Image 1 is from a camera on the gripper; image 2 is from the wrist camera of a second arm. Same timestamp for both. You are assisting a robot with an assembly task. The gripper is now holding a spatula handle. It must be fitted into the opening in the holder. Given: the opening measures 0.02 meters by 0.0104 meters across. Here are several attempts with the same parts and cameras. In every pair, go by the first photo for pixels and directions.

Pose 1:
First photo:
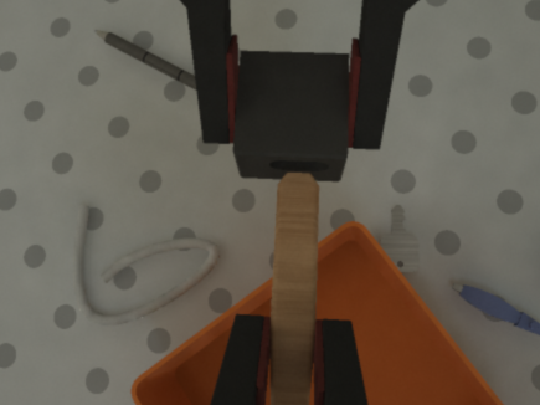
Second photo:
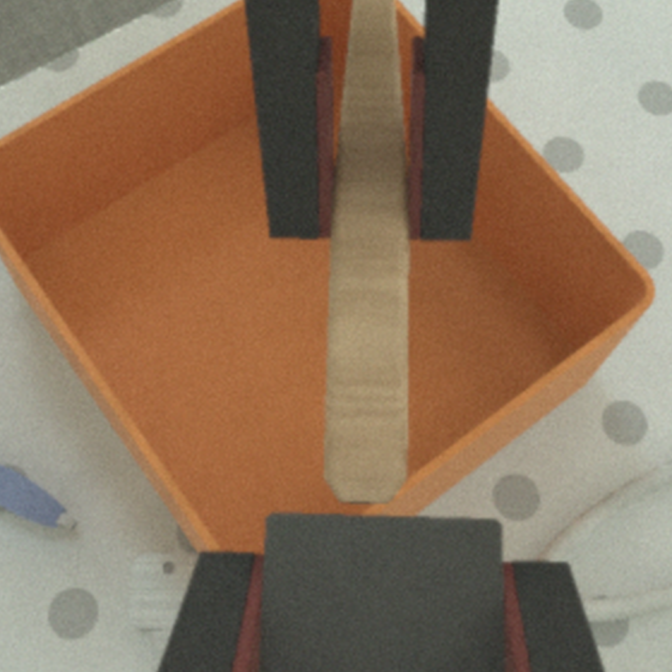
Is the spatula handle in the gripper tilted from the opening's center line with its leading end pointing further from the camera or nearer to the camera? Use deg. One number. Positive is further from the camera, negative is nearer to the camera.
0
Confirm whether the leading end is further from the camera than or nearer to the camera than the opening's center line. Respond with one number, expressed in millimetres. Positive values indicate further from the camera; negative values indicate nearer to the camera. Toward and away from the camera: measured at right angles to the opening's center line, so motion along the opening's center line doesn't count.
0.0
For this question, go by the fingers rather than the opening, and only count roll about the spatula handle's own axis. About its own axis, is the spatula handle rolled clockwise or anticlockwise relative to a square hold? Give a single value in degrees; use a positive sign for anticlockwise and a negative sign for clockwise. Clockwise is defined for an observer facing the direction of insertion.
0
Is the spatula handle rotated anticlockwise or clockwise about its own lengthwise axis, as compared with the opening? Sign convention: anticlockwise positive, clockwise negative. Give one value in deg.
0
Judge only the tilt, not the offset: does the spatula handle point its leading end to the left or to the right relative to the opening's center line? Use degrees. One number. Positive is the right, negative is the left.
0
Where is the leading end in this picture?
[298, 174]
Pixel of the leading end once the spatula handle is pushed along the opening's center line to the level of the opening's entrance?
[299, 166]
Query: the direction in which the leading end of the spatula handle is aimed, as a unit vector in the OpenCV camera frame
[0.06, -0.95, 0.31]
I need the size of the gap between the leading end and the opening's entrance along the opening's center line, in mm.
2.8 mm

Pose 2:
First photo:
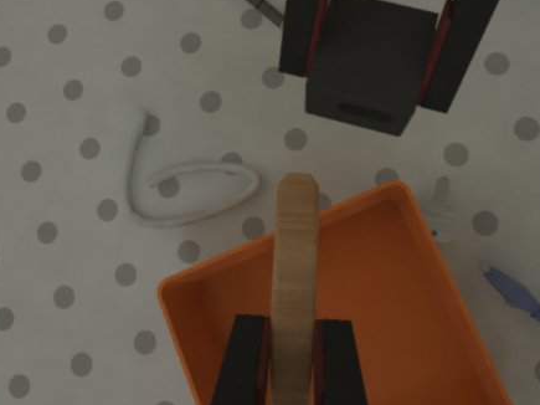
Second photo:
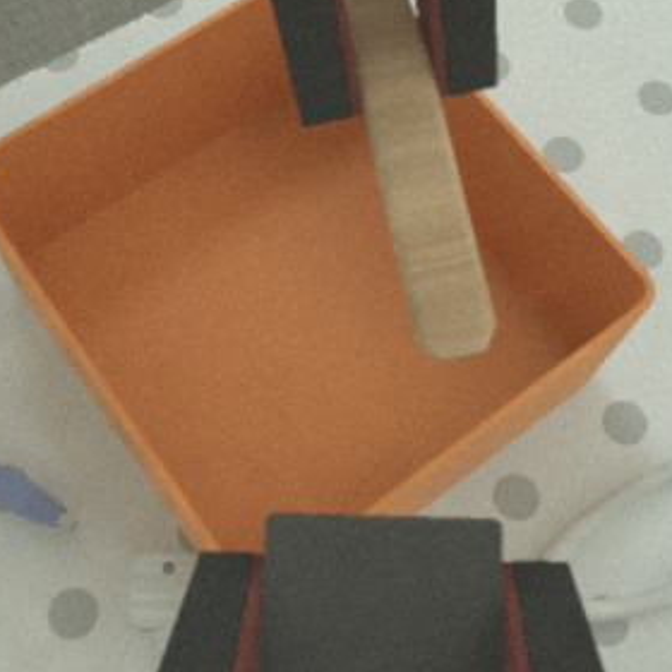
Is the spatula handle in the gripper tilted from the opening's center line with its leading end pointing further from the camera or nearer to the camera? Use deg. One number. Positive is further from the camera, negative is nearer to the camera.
5
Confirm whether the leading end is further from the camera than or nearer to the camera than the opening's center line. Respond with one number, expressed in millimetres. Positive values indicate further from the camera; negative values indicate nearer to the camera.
-2.3
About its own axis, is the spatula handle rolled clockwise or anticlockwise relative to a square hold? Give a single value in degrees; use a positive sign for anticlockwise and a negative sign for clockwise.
-4
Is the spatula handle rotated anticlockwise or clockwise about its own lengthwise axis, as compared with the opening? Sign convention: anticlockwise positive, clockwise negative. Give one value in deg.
-4
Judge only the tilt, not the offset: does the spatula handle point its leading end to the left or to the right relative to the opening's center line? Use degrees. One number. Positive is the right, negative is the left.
-13
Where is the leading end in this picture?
[298, 174]
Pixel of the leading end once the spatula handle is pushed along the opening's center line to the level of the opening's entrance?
[320, 98]
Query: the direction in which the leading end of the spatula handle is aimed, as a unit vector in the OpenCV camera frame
[0.06, -0.95, 0.31]
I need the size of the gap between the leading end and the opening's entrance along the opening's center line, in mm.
27.0 mm

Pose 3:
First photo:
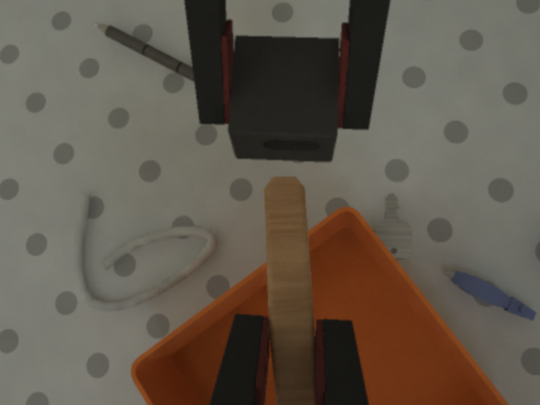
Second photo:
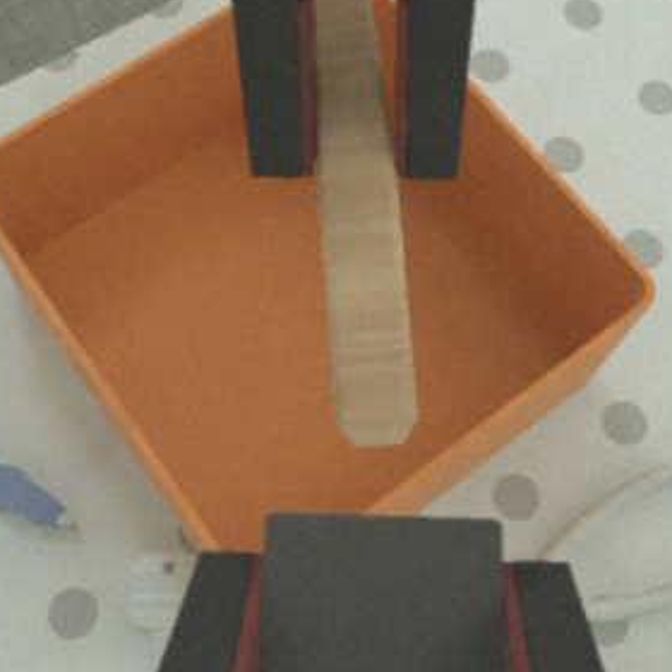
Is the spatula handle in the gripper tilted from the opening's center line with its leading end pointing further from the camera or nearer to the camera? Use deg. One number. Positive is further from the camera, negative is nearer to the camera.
6
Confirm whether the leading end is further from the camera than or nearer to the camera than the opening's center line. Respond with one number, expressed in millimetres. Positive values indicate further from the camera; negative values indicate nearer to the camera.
-0.7
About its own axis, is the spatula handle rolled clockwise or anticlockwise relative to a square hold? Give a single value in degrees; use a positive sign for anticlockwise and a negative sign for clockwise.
-3
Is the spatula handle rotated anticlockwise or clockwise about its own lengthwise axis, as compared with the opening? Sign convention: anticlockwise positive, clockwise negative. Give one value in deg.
-3
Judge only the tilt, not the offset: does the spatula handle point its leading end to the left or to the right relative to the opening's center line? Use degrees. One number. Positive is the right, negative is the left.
-5
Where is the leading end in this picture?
[283, 177]
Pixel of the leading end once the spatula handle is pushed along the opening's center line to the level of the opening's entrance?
[285, 144]
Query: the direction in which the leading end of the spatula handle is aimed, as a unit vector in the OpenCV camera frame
[-0.03, -0.91, 0.41]
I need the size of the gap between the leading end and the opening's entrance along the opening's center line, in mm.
11.9 mm

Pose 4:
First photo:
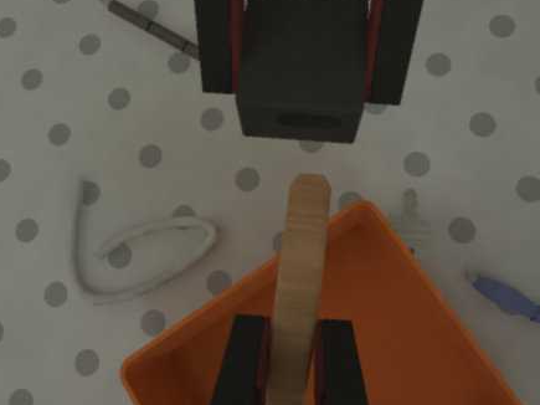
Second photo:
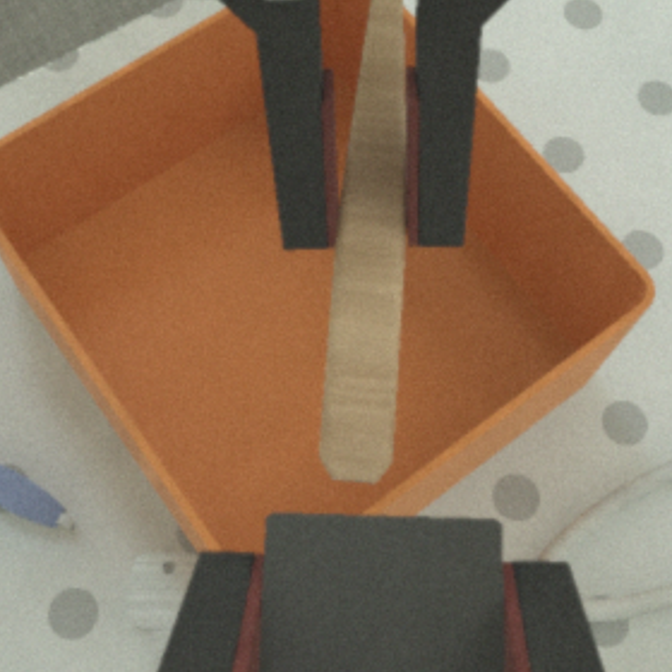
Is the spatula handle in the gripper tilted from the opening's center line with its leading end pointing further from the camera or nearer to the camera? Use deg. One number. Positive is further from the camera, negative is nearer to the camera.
0
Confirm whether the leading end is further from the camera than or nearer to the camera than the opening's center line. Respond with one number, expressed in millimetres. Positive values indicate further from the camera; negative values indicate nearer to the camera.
23.6
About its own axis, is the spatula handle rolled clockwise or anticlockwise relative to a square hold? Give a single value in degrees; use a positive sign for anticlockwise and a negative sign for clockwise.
7
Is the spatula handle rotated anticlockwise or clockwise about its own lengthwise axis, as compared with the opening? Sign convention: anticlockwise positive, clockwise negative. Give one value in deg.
7
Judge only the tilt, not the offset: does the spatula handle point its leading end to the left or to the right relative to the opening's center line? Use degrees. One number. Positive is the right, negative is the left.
3
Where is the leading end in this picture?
[312, 174]
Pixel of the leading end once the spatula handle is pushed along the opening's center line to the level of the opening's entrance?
[314, 148]
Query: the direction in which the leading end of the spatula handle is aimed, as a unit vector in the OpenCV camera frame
[0.14, -0.94, 0.30]
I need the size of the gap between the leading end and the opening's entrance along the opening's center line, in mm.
9.3 mm

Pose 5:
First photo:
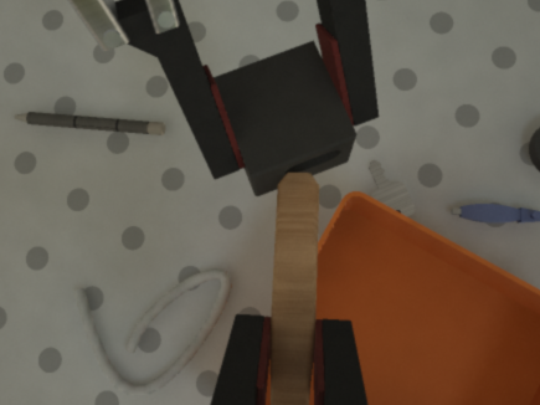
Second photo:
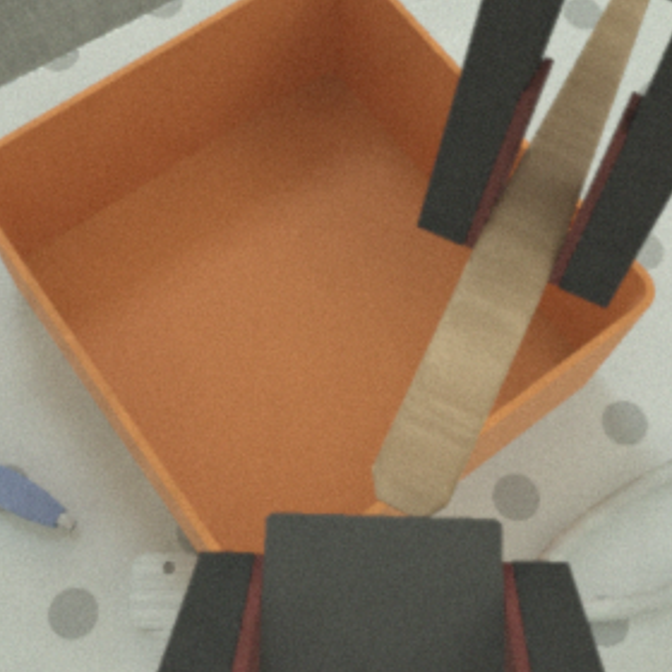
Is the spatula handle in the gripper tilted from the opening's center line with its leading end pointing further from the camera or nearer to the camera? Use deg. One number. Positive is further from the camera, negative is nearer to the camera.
5
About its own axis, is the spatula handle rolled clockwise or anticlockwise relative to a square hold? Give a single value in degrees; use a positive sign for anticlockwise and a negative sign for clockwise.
8
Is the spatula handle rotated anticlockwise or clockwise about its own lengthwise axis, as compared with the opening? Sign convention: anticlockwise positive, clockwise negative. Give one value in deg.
7
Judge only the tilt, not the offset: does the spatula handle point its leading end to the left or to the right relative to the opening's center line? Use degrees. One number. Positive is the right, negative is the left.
24
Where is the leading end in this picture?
[298, 174]
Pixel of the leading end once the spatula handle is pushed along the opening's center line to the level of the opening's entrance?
[296, 169]
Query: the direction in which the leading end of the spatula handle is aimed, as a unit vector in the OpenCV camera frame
[0.06, -0.95, 0.31]
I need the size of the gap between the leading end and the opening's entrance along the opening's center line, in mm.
1.8 mm

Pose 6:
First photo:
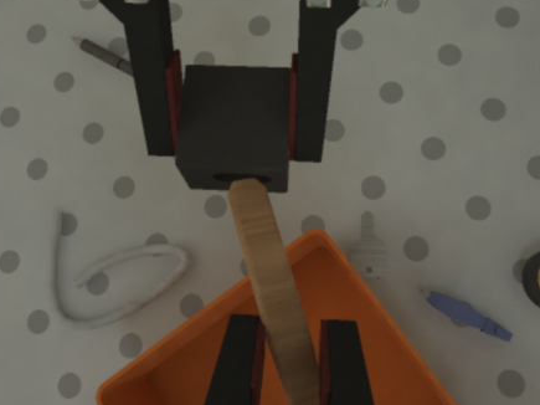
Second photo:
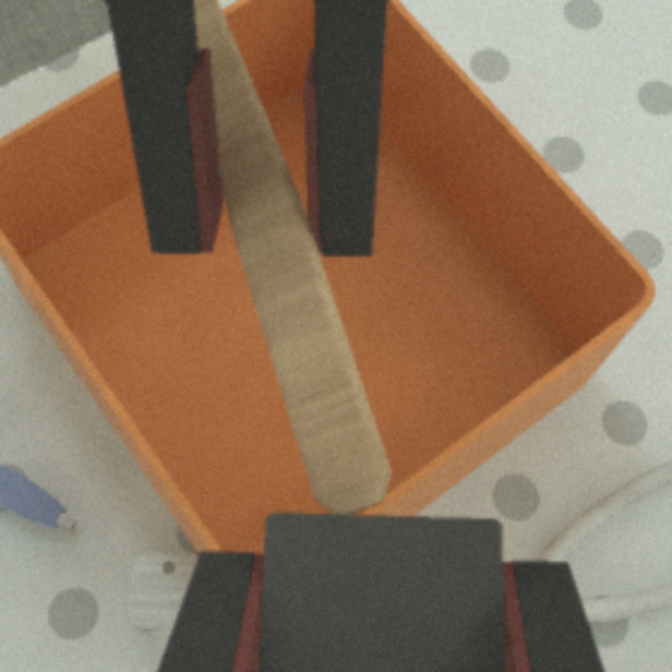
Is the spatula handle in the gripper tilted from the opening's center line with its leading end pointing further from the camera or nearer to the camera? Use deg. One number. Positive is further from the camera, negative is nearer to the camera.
3
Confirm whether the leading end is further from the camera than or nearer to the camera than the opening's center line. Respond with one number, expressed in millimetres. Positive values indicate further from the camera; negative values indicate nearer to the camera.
-2.2
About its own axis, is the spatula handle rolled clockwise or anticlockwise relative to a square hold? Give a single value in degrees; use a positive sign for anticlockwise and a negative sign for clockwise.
-20
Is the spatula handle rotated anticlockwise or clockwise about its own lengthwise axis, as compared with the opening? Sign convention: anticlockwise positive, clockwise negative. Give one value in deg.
-20
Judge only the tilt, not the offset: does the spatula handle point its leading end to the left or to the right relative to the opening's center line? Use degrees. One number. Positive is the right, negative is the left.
-19
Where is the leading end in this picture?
[243, 180]
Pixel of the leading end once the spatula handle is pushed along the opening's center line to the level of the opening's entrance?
[243, 176]
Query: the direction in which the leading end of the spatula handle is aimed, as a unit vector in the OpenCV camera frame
[-0.28, -0.90, 0.33]
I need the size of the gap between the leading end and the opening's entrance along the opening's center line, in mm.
1.4 mm
